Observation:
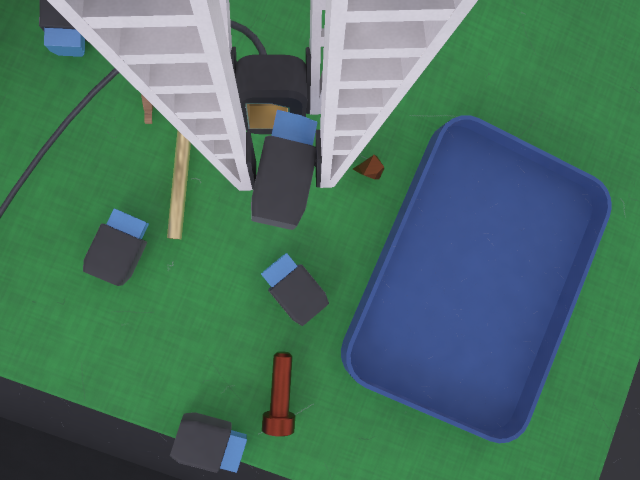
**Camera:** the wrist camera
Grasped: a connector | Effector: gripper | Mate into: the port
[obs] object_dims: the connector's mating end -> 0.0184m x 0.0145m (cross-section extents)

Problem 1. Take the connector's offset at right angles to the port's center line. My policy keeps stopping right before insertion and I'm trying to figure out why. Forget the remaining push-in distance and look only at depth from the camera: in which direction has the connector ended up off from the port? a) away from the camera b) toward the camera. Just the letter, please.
b
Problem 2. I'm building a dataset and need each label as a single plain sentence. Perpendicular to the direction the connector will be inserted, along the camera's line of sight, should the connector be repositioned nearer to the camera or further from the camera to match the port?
It should be repositioned further from the camera.
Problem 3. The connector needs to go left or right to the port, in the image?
Left
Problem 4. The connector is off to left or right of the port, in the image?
Right
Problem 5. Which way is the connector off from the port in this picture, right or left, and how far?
Right, 10.0 mm
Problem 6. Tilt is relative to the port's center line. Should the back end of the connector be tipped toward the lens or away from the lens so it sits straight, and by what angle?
Toward the lens, 11°
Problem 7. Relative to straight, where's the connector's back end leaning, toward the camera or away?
It's leaning away from the camera.
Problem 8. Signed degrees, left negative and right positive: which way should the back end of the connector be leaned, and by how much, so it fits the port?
+13°
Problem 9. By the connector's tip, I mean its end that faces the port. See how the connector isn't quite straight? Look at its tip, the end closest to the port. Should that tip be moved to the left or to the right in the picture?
Left
